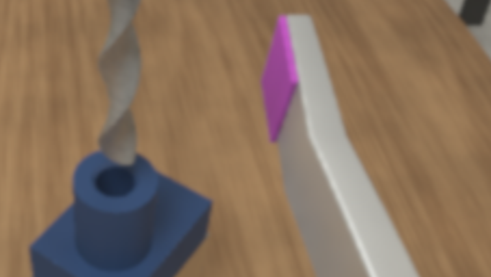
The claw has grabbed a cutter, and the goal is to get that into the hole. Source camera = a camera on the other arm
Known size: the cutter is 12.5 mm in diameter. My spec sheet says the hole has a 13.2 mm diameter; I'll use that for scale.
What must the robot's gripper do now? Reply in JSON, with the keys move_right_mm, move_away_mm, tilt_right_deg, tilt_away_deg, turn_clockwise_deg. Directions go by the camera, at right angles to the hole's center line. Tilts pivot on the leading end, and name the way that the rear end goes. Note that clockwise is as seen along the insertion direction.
{"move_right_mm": -0.3, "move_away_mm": 0.2, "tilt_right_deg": 0, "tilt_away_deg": 0, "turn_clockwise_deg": 0}
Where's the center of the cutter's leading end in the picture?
[116, 154]
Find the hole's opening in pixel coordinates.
[115, 179]
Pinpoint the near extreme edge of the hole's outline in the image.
[114, 194]
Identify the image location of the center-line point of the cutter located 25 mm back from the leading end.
[118, 96]
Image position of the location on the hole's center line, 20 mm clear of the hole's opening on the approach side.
[116, 136]
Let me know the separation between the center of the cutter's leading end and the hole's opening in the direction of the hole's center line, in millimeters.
12.0
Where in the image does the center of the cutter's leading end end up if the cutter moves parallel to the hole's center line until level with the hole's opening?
[116, 179]
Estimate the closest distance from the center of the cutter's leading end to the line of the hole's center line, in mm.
0.3
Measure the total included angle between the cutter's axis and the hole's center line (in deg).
0
